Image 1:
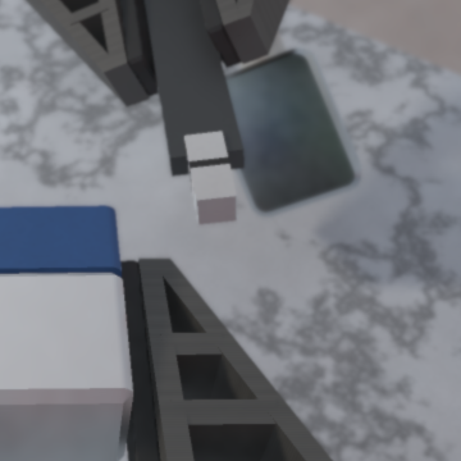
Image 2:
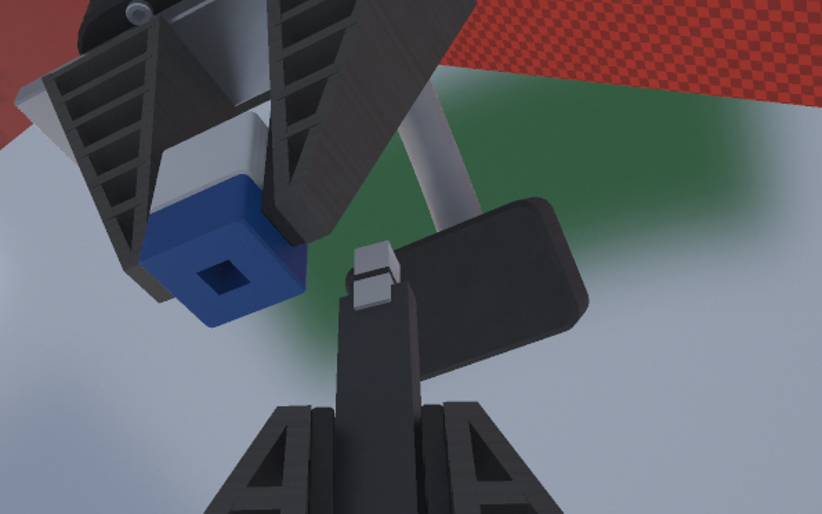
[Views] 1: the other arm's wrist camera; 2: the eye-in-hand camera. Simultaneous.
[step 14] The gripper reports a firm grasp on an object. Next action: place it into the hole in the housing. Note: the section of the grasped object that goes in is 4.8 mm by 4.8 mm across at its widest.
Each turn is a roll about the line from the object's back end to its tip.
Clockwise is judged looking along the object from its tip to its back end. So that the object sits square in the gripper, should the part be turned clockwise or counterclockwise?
Counterclockwise
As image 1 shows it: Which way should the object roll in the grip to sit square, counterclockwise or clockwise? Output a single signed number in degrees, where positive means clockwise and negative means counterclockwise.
-18
